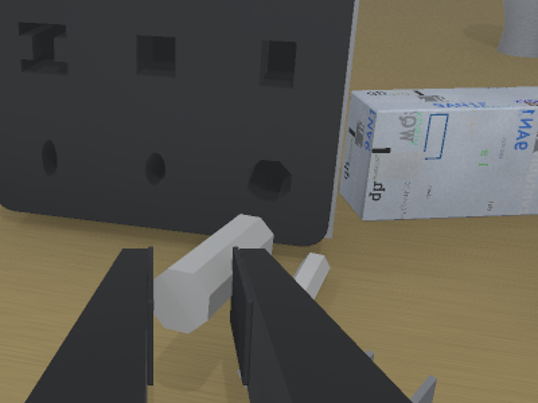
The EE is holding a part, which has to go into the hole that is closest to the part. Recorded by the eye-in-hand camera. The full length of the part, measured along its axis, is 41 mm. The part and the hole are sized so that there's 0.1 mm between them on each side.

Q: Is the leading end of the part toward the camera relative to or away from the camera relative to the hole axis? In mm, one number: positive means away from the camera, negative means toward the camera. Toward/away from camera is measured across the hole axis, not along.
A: 0.1
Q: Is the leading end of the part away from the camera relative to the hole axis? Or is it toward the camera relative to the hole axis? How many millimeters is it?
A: away, 0.1 mm
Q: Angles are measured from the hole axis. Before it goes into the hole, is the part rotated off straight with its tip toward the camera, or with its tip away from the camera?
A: It's rotated with its tip away from the camera.
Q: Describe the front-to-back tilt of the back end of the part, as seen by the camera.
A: Leaning toward the camera
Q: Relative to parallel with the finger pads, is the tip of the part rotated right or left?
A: right
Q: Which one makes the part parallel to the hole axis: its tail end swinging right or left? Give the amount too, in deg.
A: right, 11 degrees
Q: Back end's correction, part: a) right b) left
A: a
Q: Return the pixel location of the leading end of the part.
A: [247, 240]
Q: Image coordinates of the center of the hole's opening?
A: [268, 181]
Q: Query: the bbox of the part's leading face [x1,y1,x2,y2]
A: [223, 214, 273, 265]
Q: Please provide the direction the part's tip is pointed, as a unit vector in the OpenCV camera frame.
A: [0.42, -0.23, 0.88]
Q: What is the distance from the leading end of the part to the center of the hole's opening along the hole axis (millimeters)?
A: 36.6 mm
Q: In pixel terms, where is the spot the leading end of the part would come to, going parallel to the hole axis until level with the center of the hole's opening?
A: [268, 181]
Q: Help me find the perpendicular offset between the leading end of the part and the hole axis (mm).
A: 0.1 mm
